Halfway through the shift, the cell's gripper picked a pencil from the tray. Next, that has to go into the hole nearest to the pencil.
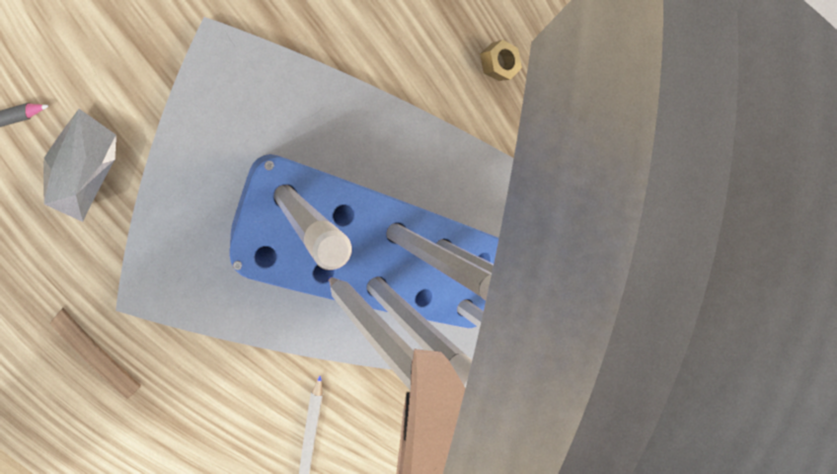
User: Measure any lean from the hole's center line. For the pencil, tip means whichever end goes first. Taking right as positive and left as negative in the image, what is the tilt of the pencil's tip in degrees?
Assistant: -4°
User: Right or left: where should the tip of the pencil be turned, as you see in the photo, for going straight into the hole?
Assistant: right
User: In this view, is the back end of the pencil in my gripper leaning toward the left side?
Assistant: No
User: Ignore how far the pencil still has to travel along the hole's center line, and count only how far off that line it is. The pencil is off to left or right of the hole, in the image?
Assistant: Right
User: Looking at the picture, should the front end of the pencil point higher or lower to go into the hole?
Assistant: lower
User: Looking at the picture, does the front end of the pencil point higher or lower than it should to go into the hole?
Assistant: higher
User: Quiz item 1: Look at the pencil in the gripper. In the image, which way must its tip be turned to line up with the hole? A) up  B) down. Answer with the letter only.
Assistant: B
